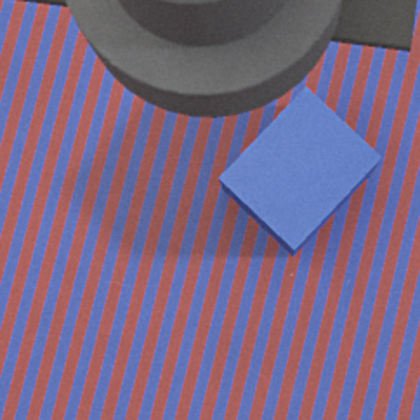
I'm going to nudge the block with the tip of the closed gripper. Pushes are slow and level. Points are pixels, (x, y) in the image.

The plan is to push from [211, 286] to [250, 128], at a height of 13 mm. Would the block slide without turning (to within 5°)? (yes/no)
no
